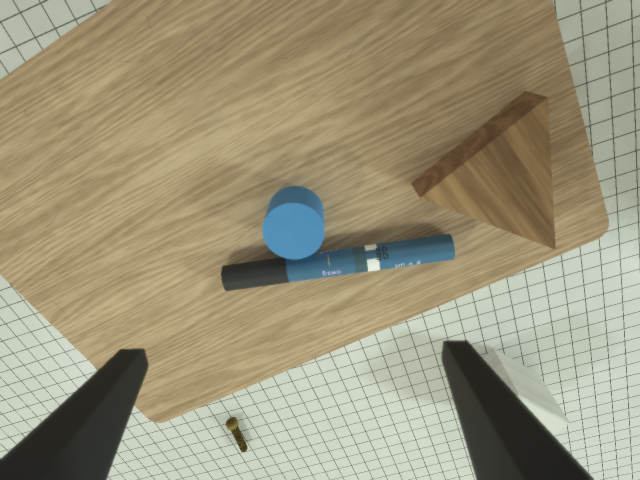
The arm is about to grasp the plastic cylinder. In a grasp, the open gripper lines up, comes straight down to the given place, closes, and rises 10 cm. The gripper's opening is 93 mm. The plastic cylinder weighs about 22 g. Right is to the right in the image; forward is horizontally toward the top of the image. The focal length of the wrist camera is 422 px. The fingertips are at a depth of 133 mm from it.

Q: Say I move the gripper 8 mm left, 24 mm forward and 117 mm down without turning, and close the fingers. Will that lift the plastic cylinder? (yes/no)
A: no

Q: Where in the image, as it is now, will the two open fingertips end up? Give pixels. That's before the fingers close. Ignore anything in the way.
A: (202, 171) and (375, 166)

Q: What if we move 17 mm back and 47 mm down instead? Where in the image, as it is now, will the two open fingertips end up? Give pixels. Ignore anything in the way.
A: (192, 312) and (408, 306)
